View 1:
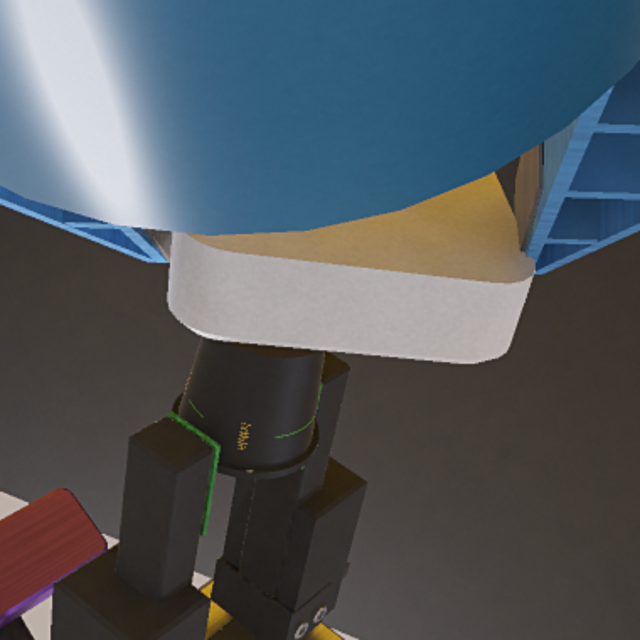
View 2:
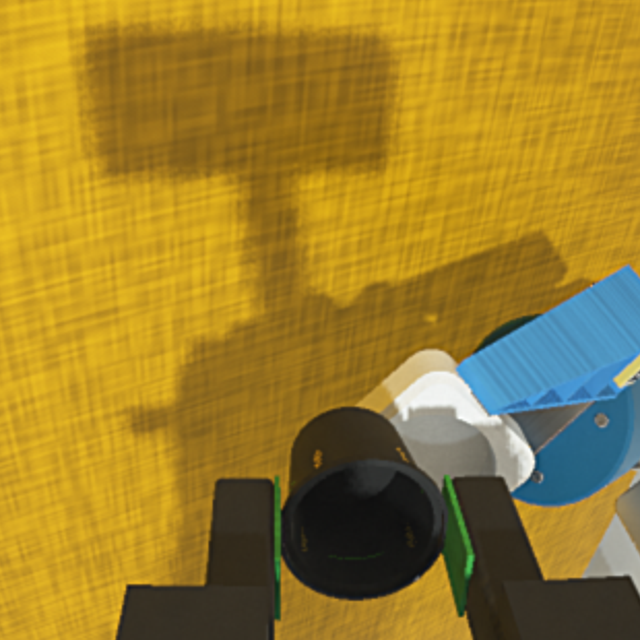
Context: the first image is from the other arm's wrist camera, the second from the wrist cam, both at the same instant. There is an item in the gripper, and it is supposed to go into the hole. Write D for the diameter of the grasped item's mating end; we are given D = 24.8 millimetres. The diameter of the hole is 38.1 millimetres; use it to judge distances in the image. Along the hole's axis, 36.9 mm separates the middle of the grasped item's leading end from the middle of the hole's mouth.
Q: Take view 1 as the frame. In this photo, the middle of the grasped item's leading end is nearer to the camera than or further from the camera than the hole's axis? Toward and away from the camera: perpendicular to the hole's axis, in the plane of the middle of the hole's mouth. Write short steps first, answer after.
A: View 1: leading end at [269, 322], hole at [326, 275]
View 2: leading end at [347, 457], hole at [428, 475]
Let g be the gap along the axis, d the offset away from view 1's camera, and s the offset to the right in view 1
s ≈ -8.5 mm
In view 1 it looks 12.1 mm out along the axis: 0.86 g - 0.52 d - 0.01 s = 12.1
In view 2 it looks -15.9 mm across the axis (right is positive): -0.6 d - 0.8 s = -15.9
Solving: g = 36.8 mm, d = 37.8 mm
Answer: further

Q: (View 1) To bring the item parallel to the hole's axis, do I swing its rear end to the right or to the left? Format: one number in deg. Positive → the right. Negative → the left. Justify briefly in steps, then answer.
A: Leading end at [269, 322]
20 mm back along its center line: [252, 398]
If it were straight, that would be at [256, 397]
The difference has a component of 3.8 px to the left
At about 4.63 px/mm, that's 3.8 / 4.63 = 0.8 mm
Its rear end leans asin(0.8 / 20) = 2° that way, so its leading end points to the right
Answer: 2

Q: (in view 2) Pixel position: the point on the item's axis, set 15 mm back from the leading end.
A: [355, 494]

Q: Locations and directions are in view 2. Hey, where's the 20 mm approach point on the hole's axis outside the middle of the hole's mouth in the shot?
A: [440, 518]

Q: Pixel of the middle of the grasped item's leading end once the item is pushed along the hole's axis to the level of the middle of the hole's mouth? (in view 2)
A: [336, 381]

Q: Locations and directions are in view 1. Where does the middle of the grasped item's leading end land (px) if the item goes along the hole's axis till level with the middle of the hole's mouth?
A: [298, 164]

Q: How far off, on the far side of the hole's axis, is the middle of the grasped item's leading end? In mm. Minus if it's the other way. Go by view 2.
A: -34.4

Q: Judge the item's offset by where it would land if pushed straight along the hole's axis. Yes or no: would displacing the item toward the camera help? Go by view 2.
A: No
